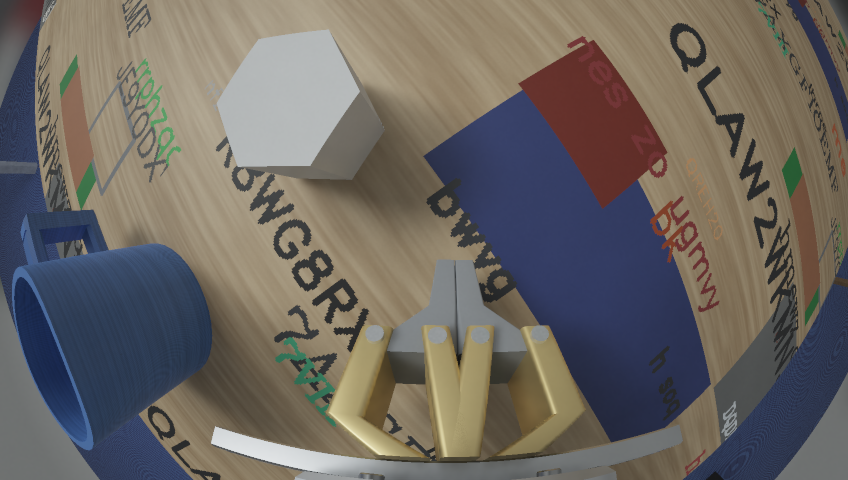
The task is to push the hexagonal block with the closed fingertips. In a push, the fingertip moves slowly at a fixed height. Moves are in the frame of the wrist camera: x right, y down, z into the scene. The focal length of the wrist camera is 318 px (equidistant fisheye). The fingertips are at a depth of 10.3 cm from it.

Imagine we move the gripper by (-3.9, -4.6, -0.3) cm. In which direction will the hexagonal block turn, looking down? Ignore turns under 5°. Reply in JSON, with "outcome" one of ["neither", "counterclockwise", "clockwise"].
{"outcome": "neither"}

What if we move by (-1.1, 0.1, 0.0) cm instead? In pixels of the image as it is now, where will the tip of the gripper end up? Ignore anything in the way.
(417, 287)
